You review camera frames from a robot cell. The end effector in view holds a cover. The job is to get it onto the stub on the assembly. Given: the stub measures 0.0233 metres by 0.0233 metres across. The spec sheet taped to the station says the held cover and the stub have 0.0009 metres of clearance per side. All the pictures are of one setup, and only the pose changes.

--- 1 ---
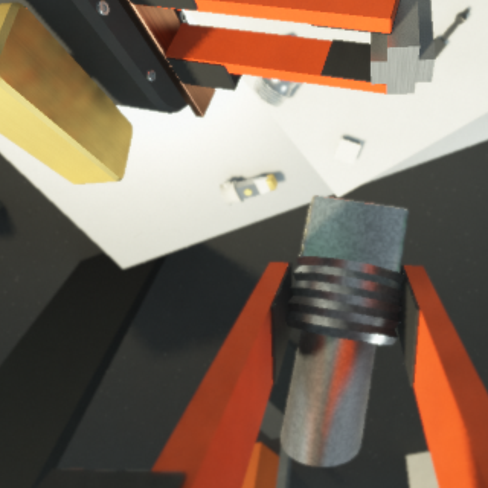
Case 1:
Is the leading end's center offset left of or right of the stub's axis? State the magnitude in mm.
14.3 mm left
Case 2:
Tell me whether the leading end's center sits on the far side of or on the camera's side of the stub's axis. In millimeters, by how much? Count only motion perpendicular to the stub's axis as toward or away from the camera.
4.9 mm to the camera's side
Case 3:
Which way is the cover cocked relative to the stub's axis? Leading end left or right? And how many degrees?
9 degrees right
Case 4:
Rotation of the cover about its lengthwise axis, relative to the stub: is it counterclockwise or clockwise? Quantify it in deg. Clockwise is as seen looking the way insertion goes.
3 degrees clockwise
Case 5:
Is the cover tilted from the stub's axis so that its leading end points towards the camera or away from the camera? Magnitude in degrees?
9 degrees towards
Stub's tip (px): [402, 72]
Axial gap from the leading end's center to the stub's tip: 60.9 mm

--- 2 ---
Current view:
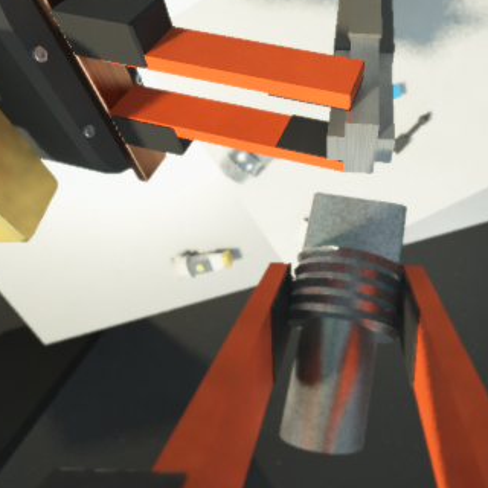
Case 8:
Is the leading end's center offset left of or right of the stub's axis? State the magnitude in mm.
0.5 mm right
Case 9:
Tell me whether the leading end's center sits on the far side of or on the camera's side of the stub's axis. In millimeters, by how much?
1.9 mm to the far side
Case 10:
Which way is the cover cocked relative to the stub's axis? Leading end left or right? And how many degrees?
7 degrees right
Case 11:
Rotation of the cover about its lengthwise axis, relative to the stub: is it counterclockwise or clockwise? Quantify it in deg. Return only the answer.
1 degree counterclockwise
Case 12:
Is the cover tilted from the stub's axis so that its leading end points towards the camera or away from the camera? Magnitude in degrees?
13 degrees towards
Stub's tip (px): [360, 150]
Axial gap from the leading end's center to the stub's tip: 28.0 mm

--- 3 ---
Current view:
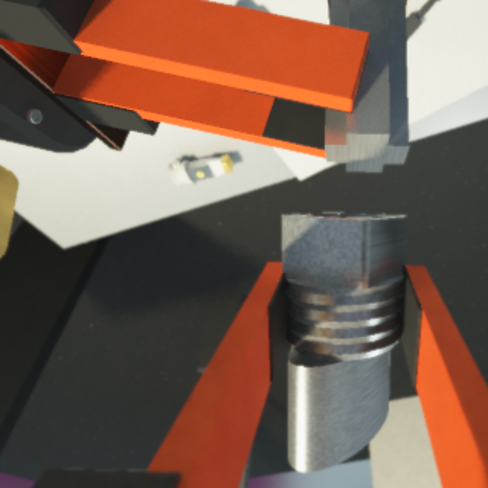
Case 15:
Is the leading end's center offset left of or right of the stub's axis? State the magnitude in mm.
5.2 mm left
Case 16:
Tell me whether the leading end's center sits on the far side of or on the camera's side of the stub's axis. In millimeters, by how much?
5.1 mm to the far side
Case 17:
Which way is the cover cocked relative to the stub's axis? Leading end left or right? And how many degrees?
0 degrees
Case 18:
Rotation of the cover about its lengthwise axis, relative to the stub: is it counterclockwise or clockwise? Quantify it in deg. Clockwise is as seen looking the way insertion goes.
30 degrees counterclockwise
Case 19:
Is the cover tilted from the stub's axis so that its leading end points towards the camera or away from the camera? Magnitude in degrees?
21 degrees towards
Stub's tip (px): [365, 154]
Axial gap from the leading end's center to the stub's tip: 16.6 mm

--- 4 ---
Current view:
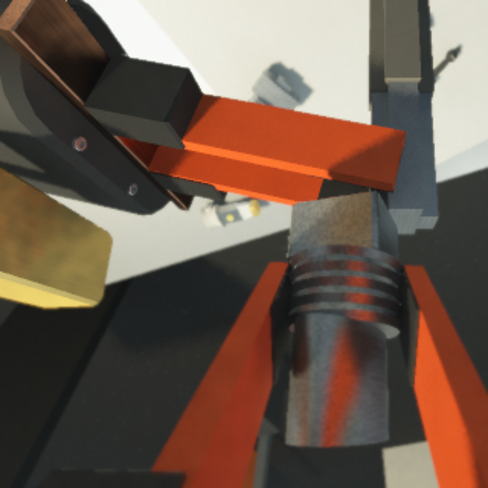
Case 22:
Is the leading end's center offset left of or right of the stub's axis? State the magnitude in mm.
18.6 mm left
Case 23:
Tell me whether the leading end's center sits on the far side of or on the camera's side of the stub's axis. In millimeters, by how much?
15.3 mm to the camera's side
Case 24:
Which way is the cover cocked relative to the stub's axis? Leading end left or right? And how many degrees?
1 degree left
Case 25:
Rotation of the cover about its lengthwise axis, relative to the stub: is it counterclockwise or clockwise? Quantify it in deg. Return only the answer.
18 degrees counterclockwise
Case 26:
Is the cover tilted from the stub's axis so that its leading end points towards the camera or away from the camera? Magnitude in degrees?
3 degrees away
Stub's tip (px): [402, 222]
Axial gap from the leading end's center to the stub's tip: 4.4 mm

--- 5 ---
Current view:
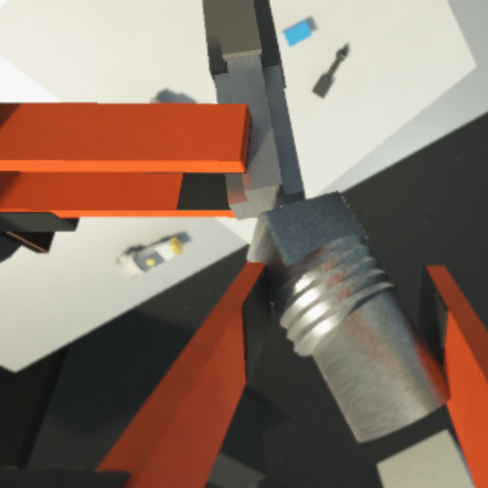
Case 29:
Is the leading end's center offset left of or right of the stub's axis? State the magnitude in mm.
5.7 mm right
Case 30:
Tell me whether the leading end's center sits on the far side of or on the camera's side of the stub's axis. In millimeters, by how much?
1.4 mm to the far side
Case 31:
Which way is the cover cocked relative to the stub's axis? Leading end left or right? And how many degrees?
18 degrees left
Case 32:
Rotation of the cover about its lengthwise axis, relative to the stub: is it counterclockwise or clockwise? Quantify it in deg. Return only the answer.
21 degrees clockwise
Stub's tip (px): [270, 206]
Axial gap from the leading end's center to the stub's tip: 7.1 mm

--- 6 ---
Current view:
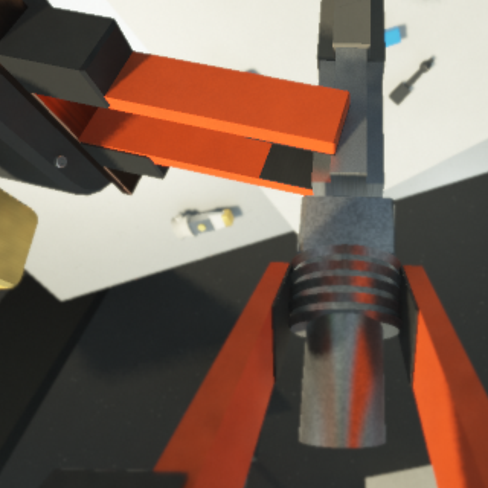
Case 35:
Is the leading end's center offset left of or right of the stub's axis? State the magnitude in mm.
0.0 mm
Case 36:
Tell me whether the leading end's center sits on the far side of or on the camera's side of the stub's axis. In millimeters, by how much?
0.0 mm
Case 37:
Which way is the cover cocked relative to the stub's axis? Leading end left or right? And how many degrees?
0 degrees
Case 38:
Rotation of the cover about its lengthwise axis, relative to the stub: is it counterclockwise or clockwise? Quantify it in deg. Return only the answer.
0 degrees
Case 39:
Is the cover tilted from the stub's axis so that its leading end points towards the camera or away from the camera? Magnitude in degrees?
0 degrees
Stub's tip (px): [348, 191]
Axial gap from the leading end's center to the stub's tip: 9.3 mm

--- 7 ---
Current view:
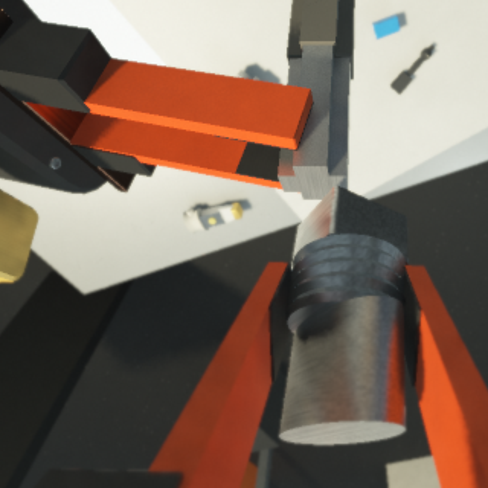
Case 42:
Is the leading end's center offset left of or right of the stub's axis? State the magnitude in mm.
13.1 mm right
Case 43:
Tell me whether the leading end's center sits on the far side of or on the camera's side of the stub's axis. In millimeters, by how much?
1.4 mm to the camera's side
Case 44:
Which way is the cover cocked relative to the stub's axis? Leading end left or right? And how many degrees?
3 degrees right
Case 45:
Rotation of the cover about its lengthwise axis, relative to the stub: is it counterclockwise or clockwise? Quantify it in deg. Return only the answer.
33 degrees clockwise
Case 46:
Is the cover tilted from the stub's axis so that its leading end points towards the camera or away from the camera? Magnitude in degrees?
12 degrees away
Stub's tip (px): [314, 184]
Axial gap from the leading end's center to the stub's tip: 14.5 mm

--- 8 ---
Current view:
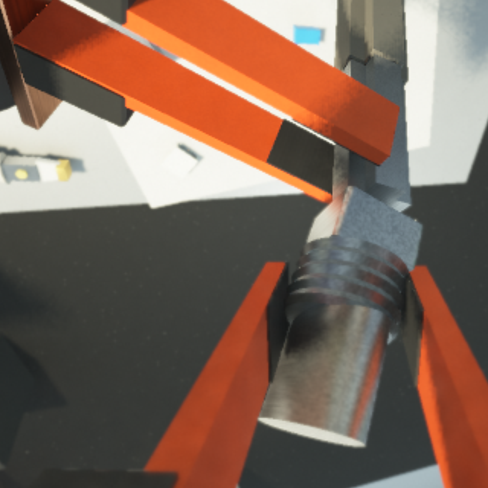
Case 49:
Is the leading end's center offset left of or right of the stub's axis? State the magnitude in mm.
1.7 mm left
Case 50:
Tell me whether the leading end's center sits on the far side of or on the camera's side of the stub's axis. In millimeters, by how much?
2.7 mm to the far side
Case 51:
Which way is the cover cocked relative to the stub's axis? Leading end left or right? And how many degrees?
14 degrees right
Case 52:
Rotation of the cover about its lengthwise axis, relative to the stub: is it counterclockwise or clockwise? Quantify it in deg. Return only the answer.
0 degrees
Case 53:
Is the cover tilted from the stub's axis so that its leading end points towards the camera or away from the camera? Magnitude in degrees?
8 degrees away
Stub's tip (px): [371, 203]
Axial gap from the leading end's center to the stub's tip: 5.7 mm
